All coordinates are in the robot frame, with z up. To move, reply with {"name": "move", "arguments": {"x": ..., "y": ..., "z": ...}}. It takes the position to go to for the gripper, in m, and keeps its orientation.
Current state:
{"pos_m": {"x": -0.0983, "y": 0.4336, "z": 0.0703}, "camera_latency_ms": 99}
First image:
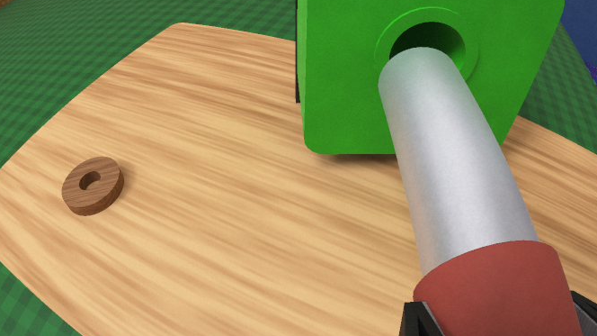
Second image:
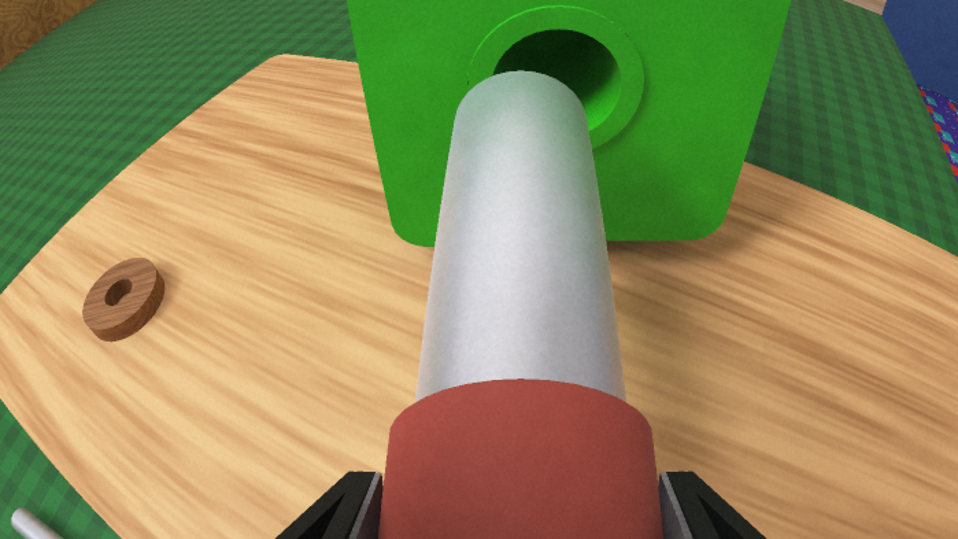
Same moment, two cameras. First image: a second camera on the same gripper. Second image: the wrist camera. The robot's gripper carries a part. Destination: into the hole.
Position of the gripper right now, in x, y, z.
{"x": -0.0983, "y": 0.4336, "z": 0.0703}

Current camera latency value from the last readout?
99 ms
